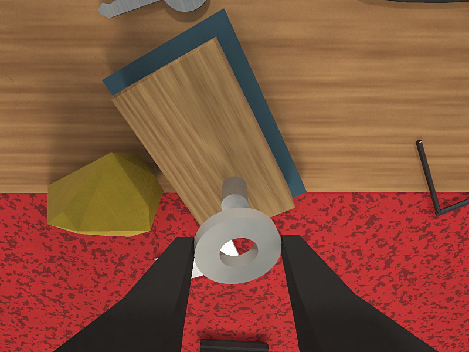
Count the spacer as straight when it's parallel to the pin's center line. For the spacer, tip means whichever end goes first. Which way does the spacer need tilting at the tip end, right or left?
Right

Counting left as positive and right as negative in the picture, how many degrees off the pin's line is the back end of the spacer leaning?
-8°
